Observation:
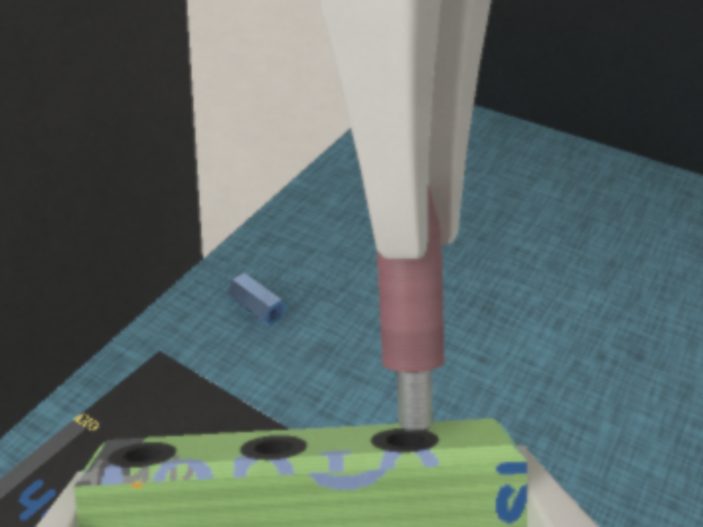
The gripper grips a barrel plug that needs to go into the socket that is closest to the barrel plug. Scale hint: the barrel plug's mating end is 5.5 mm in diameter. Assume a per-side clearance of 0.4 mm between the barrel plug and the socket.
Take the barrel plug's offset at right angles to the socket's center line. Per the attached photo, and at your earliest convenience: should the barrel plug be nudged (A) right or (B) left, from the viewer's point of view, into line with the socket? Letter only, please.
B
